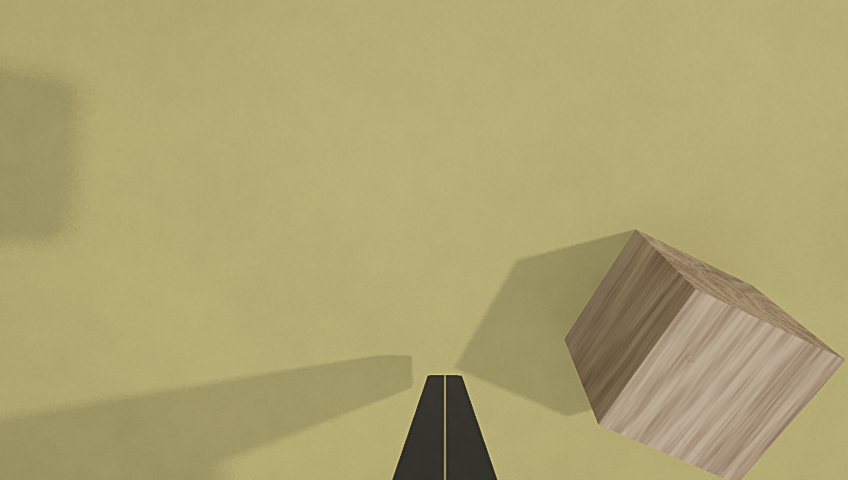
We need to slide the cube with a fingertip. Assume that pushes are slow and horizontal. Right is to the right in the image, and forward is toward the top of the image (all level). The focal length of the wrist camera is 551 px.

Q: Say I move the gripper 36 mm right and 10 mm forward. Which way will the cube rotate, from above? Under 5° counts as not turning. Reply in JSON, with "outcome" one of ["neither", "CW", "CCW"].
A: {"outcome": "neither"}

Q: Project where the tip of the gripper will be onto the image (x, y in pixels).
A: (604, 356)

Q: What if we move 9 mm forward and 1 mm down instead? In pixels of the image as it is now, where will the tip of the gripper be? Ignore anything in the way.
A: (445, 356)
